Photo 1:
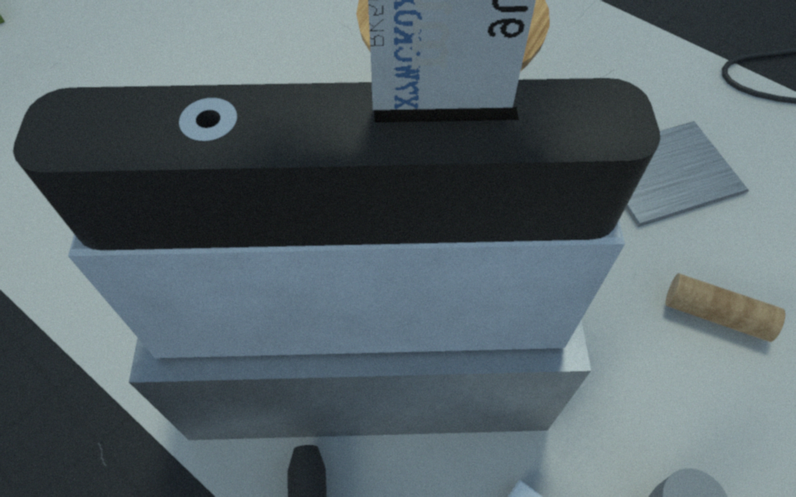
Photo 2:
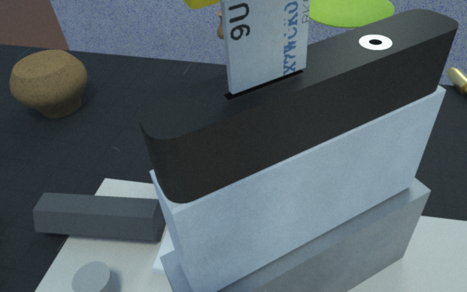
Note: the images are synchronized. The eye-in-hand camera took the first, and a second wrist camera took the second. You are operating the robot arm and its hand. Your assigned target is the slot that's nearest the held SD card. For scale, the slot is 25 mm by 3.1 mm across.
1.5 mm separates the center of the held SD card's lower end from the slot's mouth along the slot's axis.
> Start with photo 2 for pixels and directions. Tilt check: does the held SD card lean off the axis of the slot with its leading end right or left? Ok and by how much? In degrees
0°
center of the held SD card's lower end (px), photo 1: (442, 104)
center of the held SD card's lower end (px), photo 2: (268, 79)
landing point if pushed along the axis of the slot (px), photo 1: (441, 110)
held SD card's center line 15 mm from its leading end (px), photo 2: (267, 28)
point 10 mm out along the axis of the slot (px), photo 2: (264, 51)
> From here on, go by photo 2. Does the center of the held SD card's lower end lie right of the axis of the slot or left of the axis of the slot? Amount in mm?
1.1 mm right
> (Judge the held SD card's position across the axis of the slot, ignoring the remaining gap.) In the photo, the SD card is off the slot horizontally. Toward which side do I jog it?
The left side
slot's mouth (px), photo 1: (446, 114)
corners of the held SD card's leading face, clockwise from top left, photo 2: (228, 91), (301, 64), (305, 67), (232, 95)
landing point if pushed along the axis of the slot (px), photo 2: (268, 83)
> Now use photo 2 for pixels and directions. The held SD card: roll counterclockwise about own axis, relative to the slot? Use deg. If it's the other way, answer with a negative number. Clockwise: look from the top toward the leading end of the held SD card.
0
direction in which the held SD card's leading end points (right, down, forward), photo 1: [0.00, 0.52, 0.85]
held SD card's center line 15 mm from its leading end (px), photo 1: (448, 35)
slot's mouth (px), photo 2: (264, 83)
